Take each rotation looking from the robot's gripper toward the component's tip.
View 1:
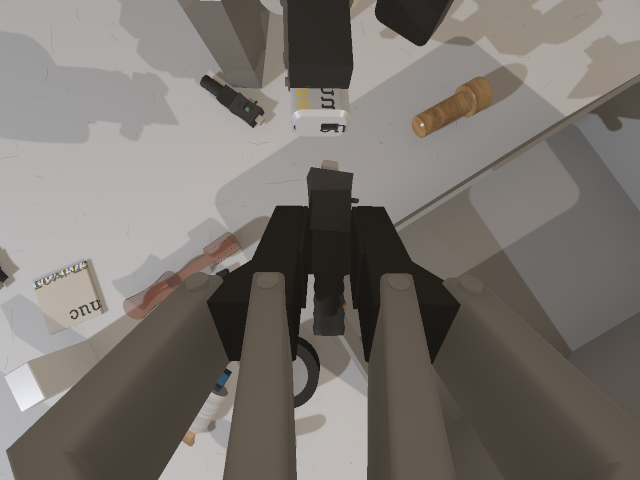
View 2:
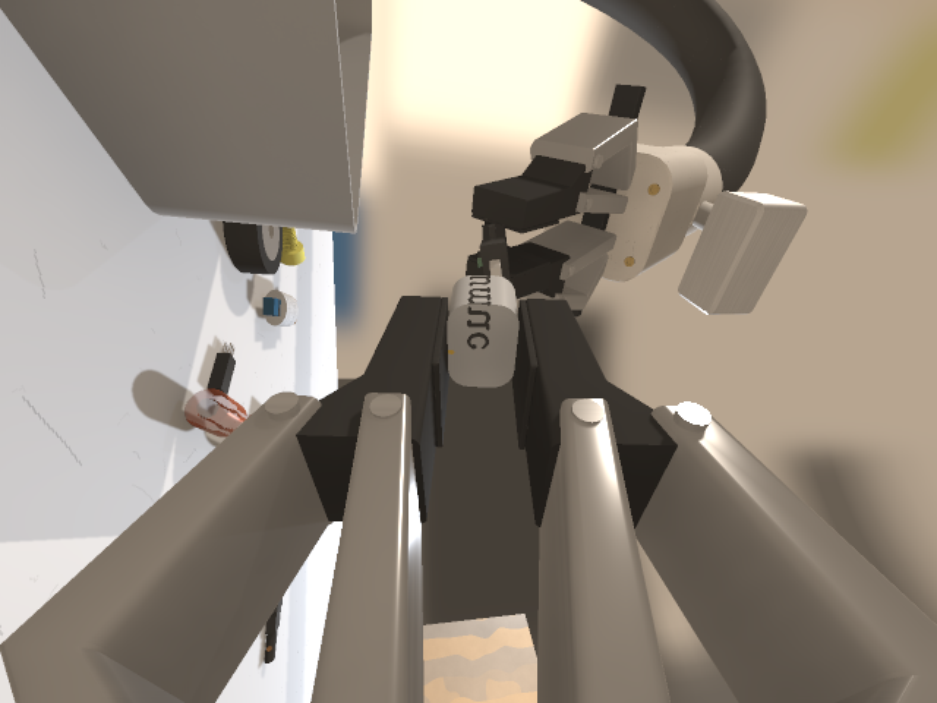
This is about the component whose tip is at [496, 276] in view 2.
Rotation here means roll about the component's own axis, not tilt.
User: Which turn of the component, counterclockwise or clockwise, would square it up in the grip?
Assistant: counterclockwise
